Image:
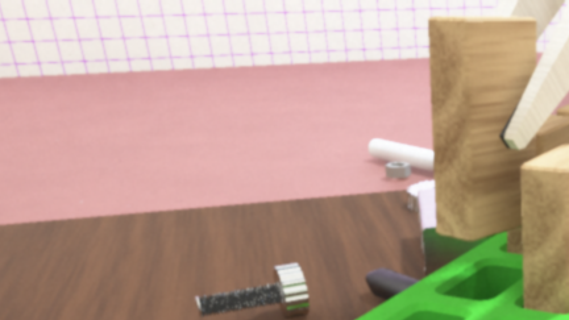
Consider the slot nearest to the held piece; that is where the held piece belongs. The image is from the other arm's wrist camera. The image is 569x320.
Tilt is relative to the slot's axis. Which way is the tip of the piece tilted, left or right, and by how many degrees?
Left, 2 degrees

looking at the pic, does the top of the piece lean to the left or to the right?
right

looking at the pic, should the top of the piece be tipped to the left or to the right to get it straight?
left

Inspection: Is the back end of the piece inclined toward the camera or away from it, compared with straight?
The back end is inclined 2° away from the camera.

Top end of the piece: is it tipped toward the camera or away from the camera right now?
away

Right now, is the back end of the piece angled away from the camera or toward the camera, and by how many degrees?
Away from the camera, 2 degrees

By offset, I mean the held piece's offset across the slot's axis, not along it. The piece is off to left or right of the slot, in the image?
Right
